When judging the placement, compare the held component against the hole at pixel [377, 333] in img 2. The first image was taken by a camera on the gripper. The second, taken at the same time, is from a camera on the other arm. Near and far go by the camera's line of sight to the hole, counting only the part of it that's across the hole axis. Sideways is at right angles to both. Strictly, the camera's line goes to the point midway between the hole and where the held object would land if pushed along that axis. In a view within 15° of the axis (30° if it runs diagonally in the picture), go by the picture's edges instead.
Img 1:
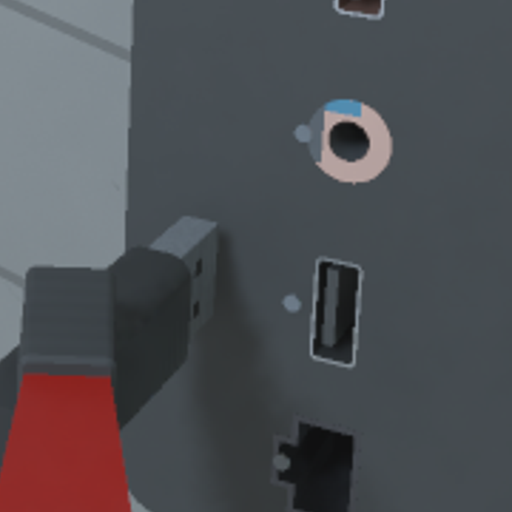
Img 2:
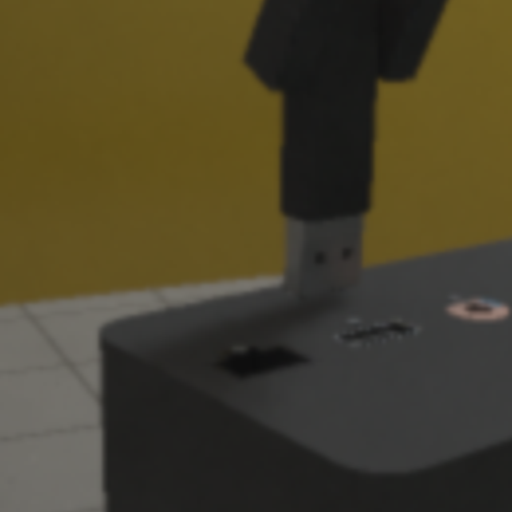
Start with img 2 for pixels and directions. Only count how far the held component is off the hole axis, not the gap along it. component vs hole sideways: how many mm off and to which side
8.5 mm, left
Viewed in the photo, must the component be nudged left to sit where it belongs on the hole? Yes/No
No
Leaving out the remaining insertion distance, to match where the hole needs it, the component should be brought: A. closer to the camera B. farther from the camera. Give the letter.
A
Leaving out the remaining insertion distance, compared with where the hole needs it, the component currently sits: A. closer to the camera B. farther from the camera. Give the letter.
B
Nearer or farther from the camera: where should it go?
nearer
